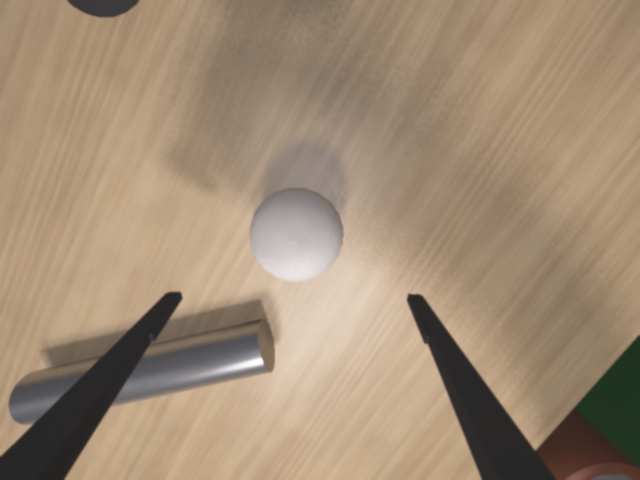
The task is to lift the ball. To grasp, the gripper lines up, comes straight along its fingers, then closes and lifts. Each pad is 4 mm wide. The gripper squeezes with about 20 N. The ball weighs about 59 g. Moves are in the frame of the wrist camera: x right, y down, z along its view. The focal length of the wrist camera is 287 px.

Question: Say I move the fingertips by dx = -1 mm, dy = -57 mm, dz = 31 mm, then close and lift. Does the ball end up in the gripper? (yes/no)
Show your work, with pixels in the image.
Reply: Open fingertips: (206, 177) and (387, 179)
Their height above the table: 44 mm
Way in: clear.
Between the pads: nothing. They close 7 mm to the side of it.
Answer: no

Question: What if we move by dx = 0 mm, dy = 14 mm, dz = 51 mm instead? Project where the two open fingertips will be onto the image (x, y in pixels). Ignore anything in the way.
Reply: (222, 301) and (381, 302)

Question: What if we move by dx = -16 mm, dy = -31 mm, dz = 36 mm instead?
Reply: (184, 227) and (357, 228)
